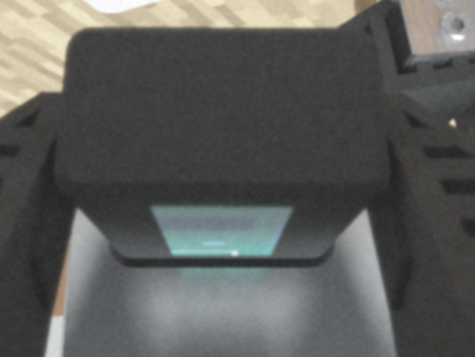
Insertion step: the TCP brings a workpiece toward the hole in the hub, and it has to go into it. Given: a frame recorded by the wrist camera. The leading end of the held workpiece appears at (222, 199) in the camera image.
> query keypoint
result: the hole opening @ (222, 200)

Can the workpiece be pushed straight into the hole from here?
Yes. It's lined up and straight, so slide it straight in.
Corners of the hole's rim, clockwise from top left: (114, 136), (329, 137), (336, 268), (106, 267)
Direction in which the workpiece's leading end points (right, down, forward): [-0.01, 0.38, 0.93]
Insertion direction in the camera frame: [-0.01, 0.38, 0.93]

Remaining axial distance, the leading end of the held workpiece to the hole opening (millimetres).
Unclear from nearly end-on: about 0 to 10 mm. A side view would settle it.
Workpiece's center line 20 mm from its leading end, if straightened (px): (222, 168)
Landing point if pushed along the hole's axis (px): (222, 200)
